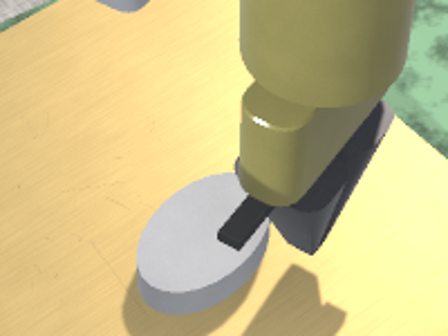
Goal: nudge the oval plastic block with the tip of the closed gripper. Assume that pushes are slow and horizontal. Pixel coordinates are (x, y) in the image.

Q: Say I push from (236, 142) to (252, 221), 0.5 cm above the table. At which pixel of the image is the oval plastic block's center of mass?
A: (204, 242)

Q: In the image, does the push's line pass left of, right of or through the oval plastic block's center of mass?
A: Right of it

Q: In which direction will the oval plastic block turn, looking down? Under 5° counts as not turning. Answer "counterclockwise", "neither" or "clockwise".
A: clockwise
